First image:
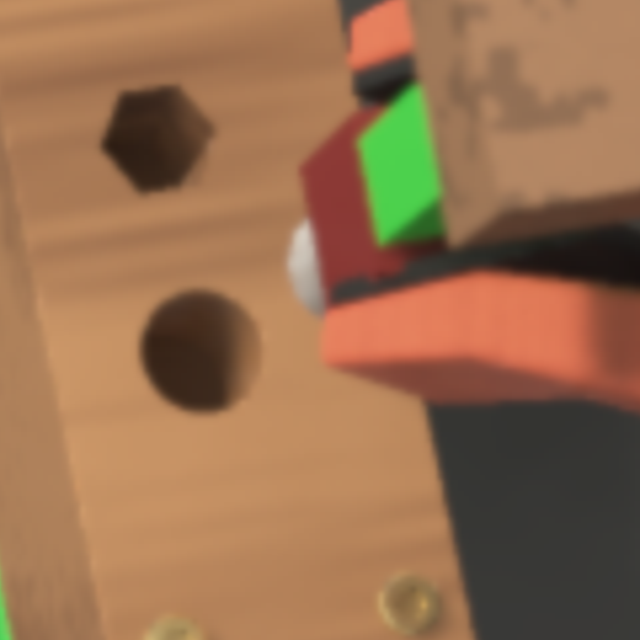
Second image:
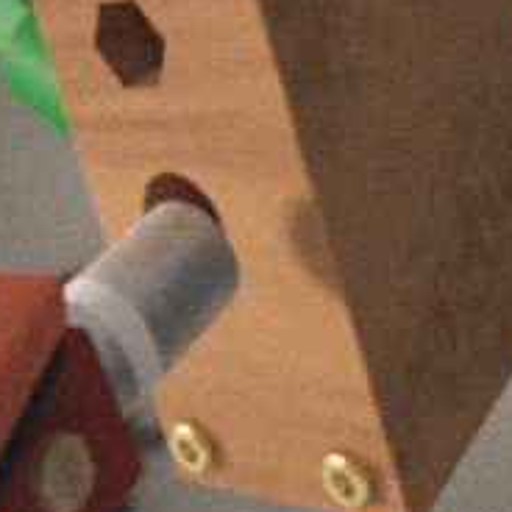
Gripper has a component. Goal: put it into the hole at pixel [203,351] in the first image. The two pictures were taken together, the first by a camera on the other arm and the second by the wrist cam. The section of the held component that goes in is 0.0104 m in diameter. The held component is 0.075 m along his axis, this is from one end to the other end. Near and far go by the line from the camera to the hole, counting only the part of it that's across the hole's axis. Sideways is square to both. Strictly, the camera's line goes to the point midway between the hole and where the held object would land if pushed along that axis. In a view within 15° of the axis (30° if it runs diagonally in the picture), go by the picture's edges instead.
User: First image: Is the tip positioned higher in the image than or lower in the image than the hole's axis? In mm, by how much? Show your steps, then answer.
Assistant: Tip at [348, 267], hole at [203, 351]
Gap along the axis ≈ 8.5 mm
Pushed straight in, it lands at [322, 294]
Its miss has a component of 61.1 px up in the image
Scale that way ≈ 11.33 px/mm
Offset = 61.1 / 11.33 = 5.4 mm
So: higher, 5.4 mm

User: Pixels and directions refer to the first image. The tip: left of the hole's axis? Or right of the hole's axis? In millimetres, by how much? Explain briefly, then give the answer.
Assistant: Tip at [348, 267], hole at [203, 351]
Gap along the axis ≈ 8.5 mm
Pushed straight in, it lands at [322, 294]
Its miss has a component of 120.4 px right
Scale that way ≈ 11.36 px/mm
Offset = 120.4 / 11.36 = 10.6 mm
So: right, 10.6 mm

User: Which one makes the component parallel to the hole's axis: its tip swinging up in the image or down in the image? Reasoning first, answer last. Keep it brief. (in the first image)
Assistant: Tip at [348, 267]
50 mm back along its center line: [536, 111]
If it were straight, that would be at [540, 56]
The difference has a component of 54.3 px down in the image
At about 14.37 px/mm, that's 54.3 / 14.37 = 3.8 mm
Its tail end leans asin(3.8 / 50) = 4° that way, so its tip points up in the image
So: down
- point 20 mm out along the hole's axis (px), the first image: [256, 287]
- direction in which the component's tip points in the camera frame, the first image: [-0.12, 0.03, 0.99]
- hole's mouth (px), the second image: [183, 223]
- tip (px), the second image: [196, 252]
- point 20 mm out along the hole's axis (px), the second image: [14, 364]
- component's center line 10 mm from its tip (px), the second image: [109, 337]
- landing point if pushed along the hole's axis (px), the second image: [258, 196]

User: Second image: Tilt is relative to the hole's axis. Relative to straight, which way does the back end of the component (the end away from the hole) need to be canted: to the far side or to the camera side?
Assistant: Camera side

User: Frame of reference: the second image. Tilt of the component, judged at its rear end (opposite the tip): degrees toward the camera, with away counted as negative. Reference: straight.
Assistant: -3°
